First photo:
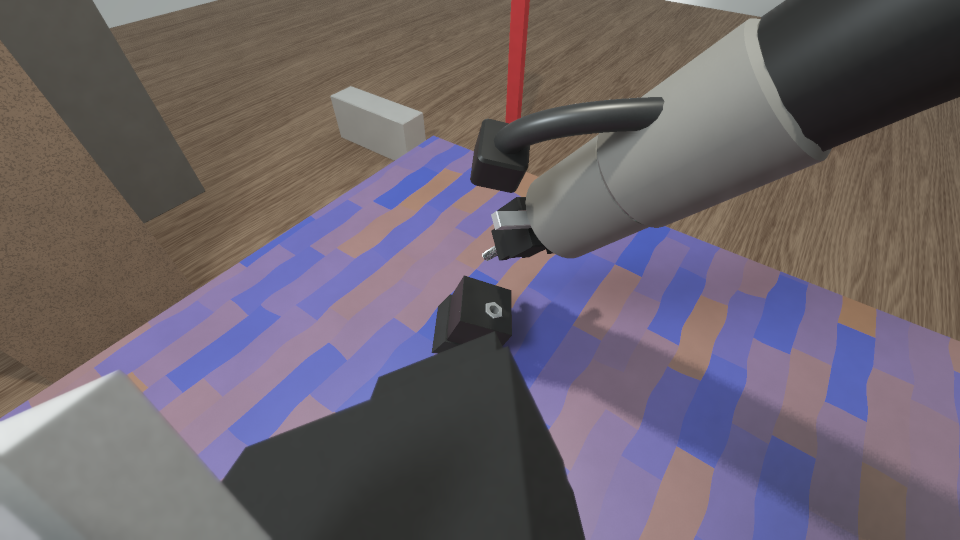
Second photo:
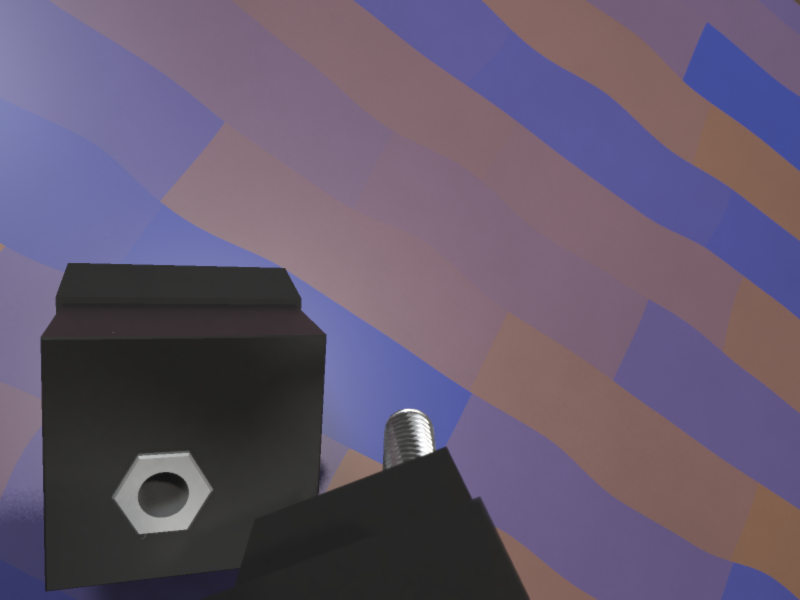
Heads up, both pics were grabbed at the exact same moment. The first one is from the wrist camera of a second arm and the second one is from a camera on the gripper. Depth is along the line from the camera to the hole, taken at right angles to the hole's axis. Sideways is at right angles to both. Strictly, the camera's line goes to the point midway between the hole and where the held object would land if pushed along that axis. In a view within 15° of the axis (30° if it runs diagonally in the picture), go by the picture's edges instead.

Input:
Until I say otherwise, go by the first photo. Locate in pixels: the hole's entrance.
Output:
(494, 309)
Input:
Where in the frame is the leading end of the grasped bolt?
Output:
(486, 256)
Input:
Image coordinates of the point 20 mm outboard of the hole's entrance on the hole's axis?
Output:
(505, 295)
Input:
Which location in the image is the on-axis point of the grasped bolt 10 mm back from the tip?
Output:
(493, 252)
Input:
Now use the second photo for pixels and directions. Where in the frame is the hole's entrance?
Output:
(163, 494)
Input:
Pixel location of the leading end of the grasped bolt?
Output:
(409, 429)
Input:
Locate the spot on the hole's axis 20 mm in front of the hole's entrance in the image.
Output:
(165, 556)
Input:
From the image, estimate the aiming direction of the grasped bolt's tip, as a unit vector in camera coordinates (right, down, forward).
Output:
[0.00, -0.35, 0.94]
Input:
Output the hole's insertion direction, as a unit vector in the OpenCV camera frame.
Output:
[-0.33, -0.18, 0.93]
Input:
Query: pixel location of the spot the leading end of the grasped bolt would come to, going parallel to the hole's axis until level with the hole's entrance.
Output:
(376, 395)
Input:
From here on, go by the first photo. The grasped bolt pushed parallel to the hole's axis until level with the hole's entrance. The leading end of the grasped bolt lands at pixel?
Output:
(477, 269)
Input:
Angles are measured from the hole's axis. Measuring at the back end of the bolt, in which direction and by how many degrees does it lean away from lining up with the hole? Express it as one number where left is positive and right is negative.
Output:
-18°
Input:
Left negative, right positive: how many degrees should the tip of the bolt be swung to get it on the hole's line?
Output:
18°
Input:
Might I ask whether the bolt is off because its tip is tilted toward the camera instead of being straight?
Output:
No
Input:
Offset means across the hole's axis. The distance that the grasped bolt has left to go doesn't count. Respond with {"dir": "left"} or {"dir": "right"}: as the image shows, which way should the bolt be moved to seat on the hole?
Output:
{"dir": "right"}
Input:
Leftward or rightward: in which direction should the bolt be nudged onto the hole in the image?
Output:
Rightward
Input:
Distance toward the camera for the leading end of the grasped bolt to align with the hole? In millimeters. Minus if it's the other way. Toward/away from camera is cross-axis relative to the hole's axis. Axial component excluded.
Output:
27
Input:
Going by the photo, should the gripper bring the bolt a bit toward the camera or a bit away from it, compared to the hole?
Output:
A bit toward the camera, 27 mm.
